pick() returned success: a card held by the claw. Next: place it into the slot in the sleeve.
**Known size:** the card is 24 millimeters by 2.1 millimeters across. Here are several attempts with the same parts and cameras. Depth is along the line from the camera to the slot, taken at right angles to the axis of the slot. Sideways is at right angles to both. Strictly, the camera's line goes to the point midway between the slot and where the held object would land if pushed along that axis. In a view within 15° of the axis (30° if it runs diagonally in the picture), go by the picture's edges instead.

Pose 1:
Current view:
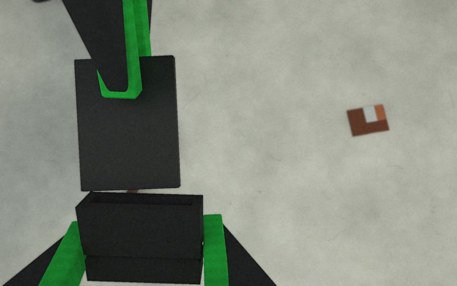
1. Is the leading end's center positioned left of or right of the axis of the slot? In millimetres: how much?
Left, 2 mm

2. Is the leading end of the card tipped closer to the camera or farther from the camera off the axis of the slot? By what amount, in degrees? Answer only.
Closer, 18 degrees

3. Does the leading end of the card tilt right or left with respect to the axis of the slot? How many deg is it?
Left, 2 degrees
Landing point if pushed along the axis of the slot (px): (132, 200)
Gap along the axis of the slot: 3 mm

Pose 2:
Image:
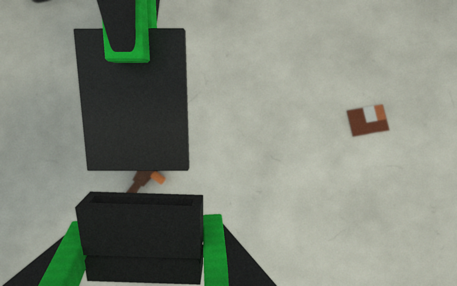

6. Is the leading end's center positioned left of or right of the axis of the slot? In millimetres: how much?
0 mm

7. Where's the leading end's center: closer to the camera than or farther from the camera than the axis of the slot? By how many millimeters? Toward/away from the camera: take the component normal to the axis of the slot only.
0 mm

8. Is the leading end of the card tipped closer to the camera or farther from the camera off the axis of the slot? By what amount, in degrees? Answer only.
Closer, 8 degrees

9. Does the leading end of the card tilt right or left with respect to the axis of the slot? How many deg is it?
Left, 1 degree
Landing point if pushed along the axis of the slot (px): (141, 200)
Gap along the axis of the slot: 8 mm

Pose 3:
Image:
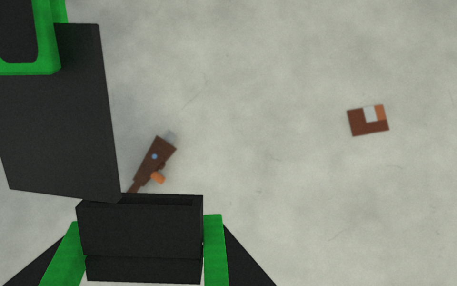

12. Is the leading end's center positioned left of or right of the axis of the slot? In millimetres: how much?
Left, 16 mm

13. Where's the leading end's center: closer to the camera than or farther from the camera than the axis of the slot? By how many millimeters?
Closer, 6 mm

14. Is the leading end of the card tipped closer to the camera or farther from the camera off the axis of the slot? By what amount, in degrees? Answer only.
Farther, 2 degrees

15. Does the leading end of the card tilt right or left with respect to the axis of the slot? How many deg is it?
Right, 1 degree
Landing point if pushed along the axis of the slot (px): (70, 228)
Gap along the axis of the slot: 8 mm

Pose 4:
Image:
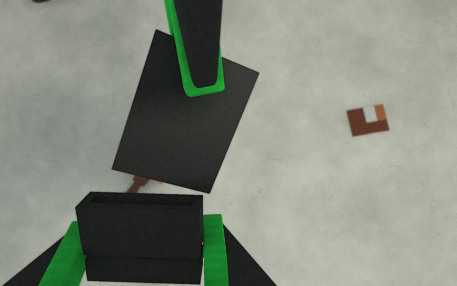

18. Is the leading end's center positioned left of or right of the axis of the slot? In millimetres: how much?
Right, 5 mm

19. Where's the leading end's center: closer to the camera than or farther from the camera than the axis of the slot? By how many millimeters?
Closer, 2 mm

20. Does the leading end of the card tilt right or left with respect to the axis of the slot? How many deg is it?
Left, 21 degrees
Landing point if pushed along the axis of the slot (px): (164, 202)
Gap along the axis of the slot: 6 mm

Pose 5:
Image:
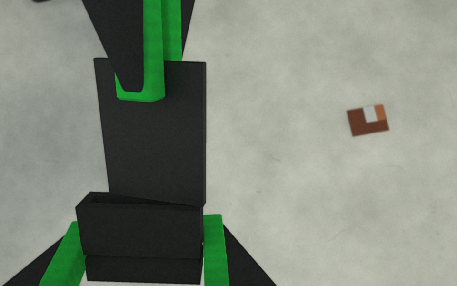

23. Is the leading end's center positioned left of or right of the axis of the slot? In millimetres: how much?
Right, 3 mm

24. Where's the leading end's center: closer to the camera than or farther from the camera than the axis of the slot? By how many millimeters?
Closer, 4 mm

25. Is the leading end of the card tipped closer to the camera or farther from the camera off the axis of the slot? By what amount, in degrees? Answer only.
0 degrees

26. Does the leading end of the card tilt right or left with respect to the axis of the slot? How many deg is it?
0 degrees
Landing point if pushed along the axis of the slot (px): (157, 206)
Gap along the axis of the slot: 2 mm

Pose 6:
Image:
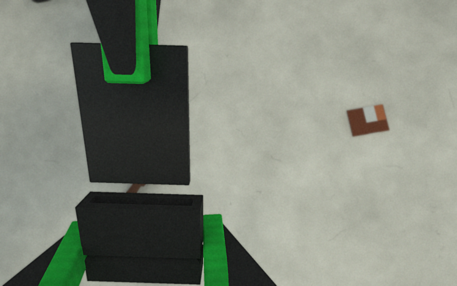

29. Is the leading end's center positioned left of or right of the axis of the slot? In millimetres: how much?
0 mm

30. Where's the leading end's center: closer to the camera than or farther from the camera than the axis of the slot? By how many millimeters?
0 mm

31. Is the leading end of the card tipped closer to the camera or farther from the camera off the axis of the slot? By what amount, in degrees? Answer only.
0 degrees

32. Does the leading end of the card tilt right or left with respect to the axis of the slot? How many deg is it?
0 degrees
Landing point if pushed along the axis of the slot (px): (142, 200)
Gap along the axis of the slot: 5 mm

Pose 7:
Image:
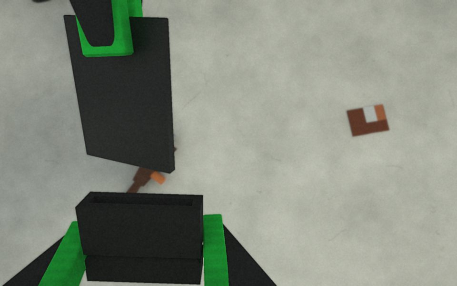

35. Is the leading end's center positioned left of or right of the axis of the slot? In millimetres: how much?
Left, 2 mm

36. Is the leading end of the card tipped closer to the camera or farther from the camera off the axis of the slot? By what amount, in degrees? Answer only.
Farther, 3 degrees

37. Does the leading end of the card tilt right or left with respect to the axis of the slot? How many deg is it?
Right, 1 degree
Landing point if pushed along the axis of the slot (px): (132, 200)
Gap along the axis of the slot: 10 mm

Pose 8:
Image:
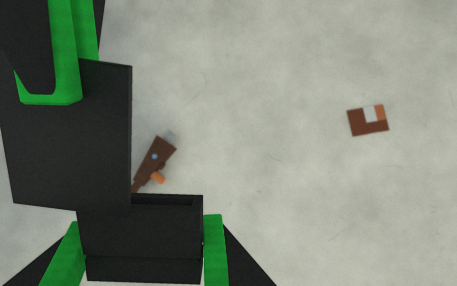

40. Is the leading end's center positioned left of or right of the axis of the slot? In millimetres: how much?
Left, 15 mm

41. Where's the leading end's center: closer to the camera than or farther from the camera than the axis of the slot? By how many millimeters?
Closer, 4 mm

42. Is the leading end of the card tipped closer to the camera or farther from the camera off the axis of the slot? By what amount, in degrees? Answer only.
Farther, 6 degrees

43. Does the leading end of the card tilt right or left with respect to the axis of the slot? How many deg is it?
Left, 4 degrees
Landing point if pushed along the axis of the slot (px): (75, 221)
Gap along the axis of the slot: 3 mm
